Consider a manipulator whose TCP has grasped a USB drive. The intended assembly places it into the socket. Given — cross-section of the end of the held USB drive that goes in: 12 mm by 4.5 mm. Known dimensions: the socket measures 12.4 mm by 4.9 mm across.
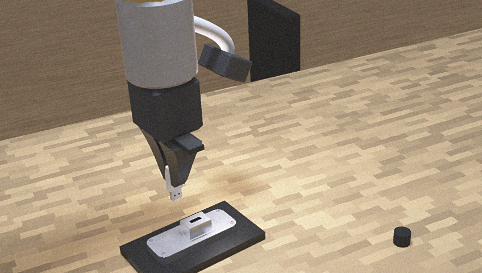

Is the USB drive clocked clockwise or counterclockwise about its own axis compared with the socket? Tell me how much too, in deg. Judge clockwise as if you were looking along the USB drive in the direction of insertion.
Hard to tell from this view: probably between 16 degrees clockwise and 17 degrees counterclockwise. A closer look or another angle would help.
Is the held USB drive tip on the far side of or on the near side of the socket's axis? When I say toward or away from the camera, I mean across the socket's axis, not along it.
Far side
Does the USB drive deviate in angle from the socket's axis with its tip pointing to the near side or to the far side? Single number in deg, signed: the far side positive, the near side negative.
0
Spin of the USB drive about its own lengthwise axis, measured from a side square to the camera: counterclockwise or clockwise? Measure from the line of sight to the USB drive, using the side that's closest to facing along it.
Counterclockwise
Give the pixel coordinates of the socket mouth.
(195, 219)
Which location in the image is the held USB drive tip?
(176, 198)
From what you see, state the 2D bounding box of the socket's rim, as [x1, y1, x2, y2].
[188, 216, 202, 223]
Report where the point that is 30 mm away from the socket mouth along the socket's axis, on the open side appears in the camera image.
(193, 194)
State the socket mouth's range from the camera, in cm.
64.4 cm
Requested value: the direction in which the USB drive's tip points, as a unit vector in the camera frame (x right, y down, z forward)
[0.04, 0.88, 0.48]
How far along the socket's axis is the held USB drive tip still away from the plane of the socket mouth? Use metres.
0.009 m
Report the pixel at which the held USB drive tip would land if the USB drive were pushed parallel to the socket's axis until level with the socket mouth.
(177, 205)
